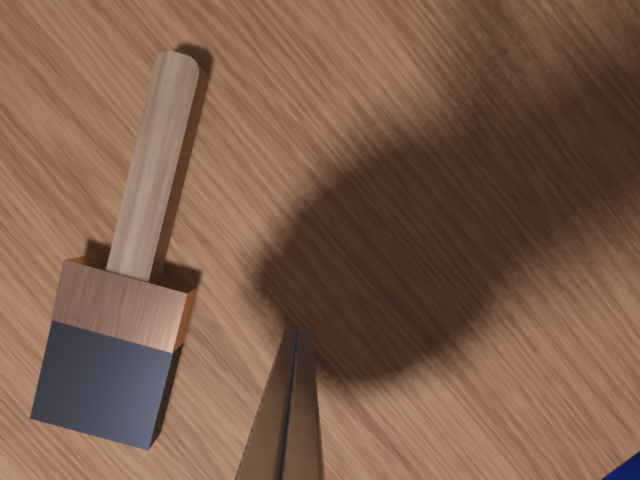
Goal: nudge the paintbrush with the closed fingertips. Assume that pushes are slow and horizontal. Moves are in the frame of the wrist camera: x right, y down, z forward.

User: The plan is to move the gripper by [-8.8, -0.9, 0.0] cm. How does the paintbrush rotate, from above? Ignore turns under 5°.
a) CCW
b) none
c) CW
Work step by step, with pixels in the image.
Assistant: The push goes from [297, 336] to [92, 315].
In the image, it goes mostly left.
The center of mass is at [130, 288].
The push's line passes below the center of mass.
Pushing left, below the center of mass, turns it clockwise.
Answer: c
